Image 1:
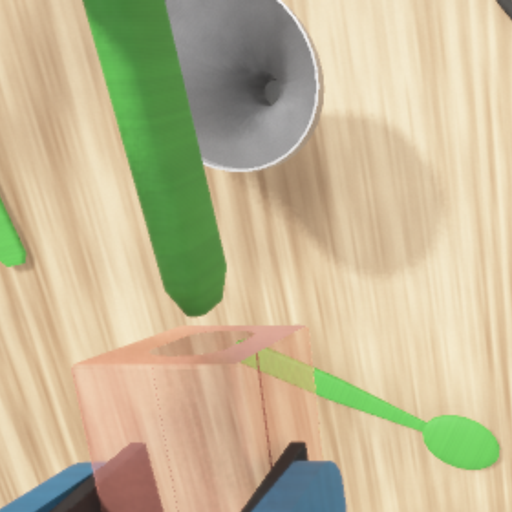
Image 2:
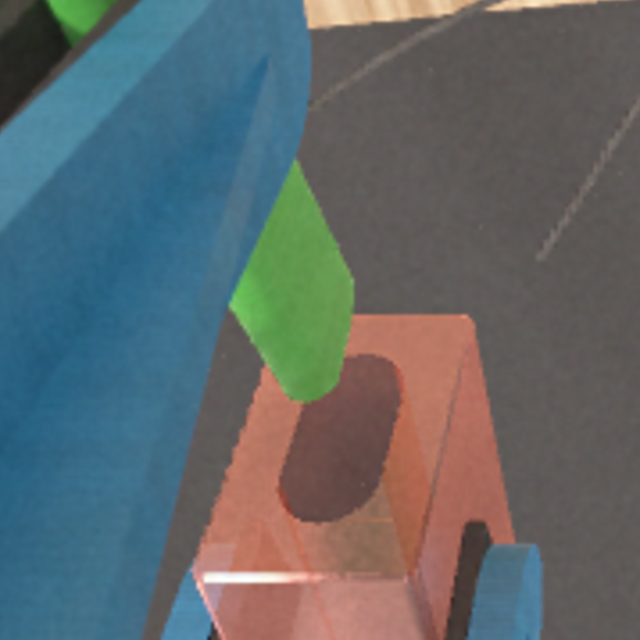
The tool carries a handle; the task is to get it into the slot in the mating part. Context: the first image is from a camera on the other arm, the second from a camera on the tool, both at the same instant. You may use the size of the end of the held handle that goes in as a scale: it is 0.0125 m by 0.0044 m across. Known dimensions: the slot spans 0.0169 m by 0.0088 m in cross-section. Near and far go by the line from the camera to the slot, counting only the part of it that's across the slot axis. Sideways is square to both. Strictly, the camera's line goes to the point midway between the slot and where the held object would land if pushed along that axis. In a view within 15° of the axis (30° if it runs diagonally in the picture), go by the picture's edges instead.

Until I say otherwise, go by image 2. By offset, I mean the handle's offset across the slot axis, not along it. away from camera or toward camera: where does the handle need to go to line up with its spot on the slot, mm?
toward camera, 6.1 mm
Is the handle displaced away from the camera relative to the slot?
Yes
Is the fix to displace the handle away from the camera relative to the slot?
No
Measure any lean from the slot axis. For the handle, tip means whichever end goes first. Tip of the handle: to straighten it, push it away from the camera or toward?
Toward
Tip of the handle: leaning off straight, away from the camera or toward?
Away
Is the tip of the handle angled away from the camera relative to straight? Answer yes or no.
yes
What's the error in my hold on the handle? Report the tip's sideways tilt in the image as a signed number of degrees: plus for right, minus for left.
6°
